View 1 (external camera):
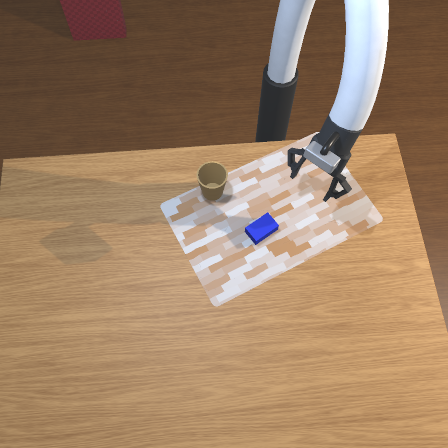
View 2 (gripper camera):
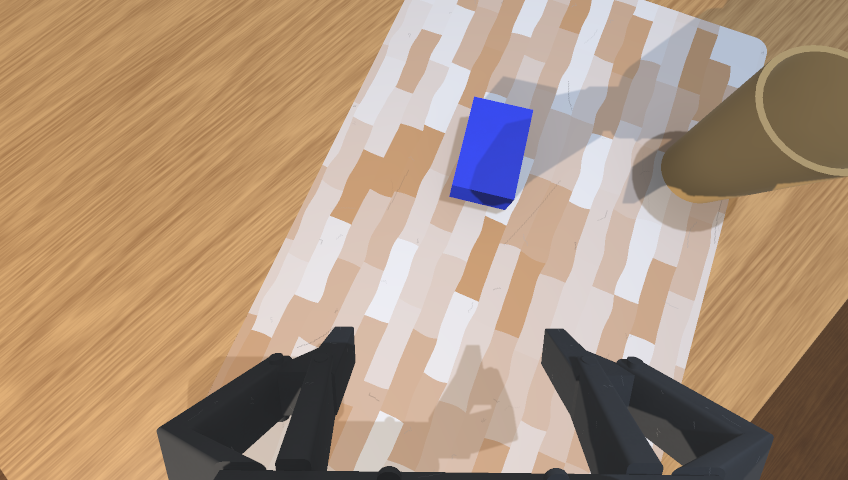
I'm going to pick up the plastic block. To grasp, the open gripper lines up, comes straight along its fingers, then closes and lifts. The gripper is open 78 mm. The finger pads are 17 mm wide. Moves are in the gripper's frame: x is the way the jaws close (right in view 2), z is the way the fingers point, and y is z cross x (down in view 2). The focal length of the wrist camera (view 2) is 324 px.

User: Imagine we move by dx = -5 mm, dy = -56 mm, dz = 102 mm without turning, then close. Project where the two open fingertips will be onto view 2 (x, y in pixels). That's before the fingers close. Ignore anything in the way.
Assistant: (376, 185) and (491, 186)

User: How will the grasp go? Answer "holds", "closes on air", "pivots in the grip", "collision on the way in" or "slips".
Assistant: collision on the way in

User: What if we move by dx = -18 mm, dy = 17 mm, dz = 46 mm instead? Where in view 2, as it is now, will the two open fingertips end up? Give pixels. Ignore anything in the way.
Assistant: (341, 325) and (479, 326)

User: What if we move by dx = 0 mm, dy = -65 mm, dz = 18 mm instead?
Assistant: (356, 183) and (543, 185)

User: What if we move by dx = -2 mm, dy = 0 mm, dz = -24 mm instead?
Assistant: (334, 385) and (561, 387)
